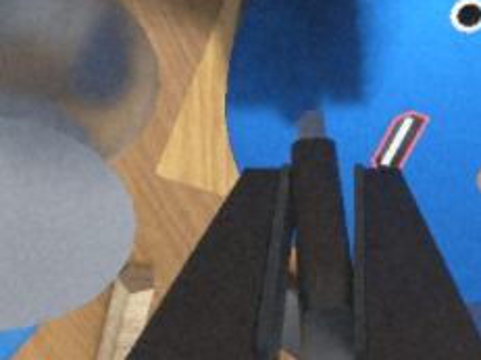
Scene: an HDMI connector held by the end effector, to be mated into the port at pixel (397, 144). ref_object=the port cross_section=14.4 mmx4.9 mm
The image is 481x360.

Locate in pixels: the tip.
(311, 143)
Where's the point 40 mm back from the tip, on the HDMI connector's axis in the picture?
(327, 327)
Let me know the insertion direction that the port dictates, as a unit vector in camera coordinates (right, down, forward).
[-0.06, -0.47, 0.88]
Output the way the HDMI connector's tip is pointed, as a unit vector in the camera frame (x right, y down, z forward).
[-0.10, -0.49, 0.87]
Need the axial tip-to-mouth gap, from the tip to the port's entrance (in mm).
11.0 mm
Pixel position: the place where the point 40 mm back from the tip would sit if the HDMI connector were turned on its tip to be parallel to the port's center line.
(313, 323)
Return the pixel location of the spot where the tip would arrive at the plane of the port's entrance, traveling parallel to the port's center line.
(310, 109)
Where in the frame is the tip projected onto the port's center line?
(403, 179)
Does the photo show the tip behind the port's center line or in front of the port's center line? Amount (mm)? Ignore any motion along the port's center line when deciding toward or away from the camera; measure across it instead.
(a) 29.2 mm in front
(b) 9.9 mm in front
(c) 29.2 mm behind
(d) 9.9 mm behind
b
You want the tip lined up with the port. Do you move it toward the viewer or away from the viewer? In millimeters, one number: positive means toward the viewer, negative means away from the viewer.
-9.9
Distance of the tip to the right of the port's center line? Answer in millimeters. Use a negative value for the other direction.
-15.5
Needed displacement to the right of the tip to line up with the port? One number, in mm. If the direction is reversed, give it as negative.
15.5
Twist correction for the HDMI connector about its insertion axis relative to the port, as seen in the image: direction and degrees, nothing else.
clockwise 23.9°
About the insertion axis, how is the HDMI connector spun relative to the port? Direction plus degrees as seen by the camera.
CCW 23.9°
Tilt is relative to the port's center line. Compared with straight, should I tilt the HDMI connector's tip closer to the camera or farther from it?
Farther from the camera.
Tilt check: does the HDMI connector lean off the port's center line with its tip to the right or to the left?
Left
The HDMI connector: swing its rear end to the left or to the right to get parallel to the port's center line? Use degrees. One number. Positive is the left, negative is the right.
2.4
